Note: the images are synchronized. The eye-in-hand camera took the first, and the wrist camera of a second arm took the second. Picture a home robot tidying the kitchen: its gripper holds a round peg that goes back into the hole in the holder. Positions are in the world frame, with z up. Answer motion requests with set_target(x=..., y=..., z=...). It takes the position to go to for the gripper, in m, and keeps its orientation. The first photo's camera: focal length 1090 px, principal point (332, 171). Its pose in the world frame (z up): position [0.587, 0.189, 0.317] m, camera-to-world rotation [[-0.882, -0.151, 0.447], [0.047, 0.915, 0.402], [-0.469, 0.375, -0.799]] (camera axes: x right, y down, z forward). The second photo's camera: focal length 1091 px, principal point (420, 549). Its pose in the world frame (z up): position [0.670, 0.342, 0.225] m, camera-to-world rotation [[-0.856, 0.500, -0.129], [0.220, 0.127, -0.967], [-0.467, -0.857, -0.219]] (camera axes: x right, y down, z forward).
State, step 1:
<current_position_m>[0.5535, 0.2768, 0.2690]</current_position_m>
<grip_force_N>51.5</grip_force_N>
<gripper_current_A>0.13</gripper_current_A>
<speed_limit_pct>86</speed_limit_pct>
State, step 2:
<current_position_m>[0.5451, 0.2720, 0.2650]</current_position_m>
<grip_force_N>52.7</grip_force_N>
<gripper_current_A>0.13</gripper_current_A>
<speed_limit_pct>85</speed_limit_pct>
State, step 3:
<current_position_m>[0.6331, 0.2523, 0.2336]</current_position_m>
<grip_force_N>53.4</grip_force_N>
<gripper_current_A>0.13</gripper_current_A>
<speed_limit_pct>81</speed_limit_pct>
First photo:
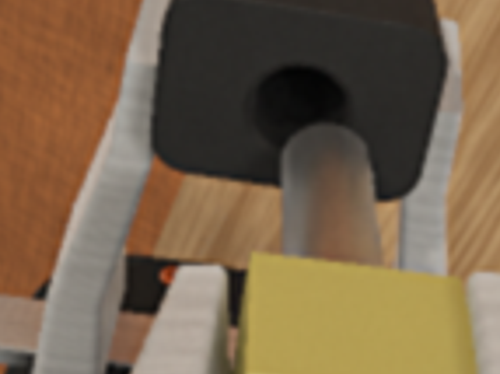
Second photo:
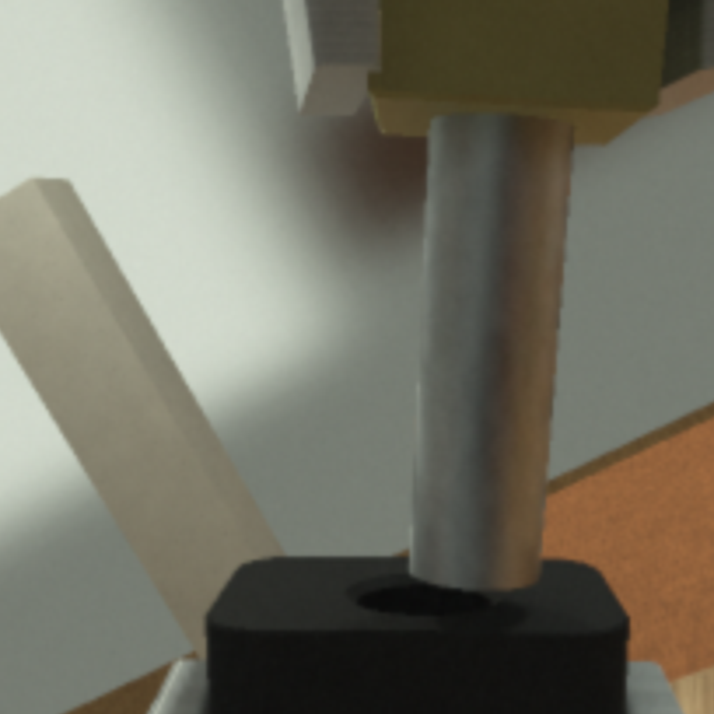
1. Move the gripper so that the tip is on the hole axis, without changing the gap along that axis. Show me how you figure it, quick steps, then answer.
Now at [0.6331, 0.2523, 0.2336]
Move by [0.0026, -0.0060, 0.0021]
x: 0.6331 + 0.0026 = 0.6357
y: 0.2523 - 0.0060 = 0.2463
z: 0.2336 + 0.0021 = 0.2357
Answer: set_target(x=0.6357, y=0.2463, z=0.2357)

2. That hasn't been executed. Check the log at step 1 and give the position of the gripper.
[0.5535, 0.2768, 0.2690]

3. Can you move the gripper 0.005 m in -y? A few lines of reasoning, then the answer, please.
Now at [0.6331, 0.2523, 0.2336]
Move by [0.0000, -0.0050, 0.0000]
x: 0.6331 + 0.0000 = 0.6331
y: 0.2523 - 0.0050 = 0.2473
z: 0.2336 + 0.0000 = 0.2336
Answer: set_target(x=0.6331, y=0.2473, z=0.2336)
